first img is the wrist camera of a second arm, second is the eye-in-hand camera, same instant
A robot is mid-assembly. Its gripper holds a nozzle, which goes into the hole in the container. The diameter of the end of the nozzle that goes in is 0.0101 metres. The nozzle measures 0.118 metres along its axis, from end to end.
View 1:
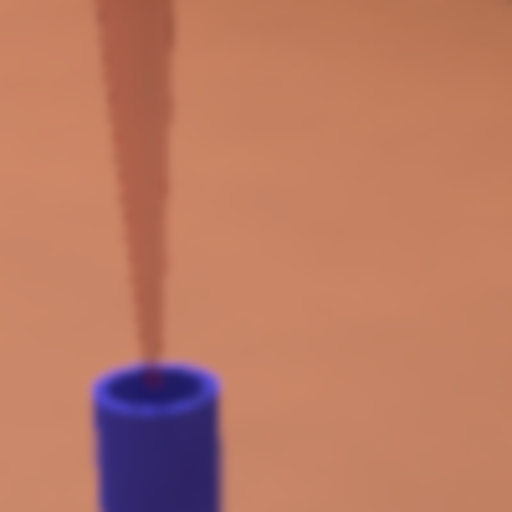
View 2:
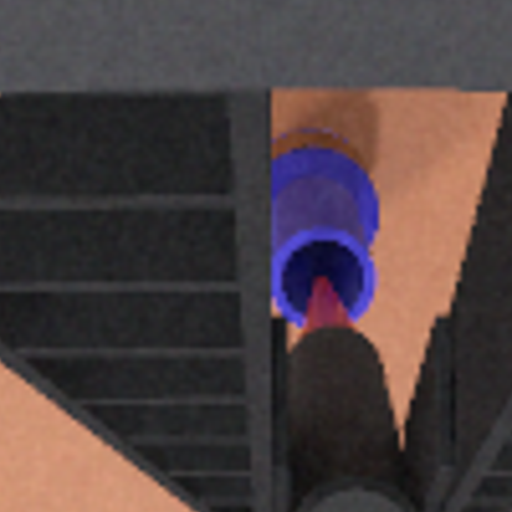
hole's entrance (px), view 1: (155, 387)
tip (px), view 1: (153, 385)
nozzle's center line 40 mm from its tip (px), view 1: (137, 64)
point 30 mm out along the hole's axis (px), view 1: (143, 151)
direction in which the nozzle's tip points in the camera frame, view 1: [0.07, 0.90, 0.43]
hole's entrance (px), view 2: (322, 280)
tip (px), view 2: (321, 283)
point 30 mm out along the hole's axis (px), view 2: (328, 323)
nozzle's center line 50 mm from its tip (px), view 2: (332, 362)
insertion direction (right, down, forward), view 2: [0.00, -0.30, 0.96]
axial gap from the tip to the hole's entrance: 0 mm
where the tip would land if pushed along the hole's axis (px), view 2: (321, 282)
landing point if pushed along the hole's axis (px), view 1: (153, 386)
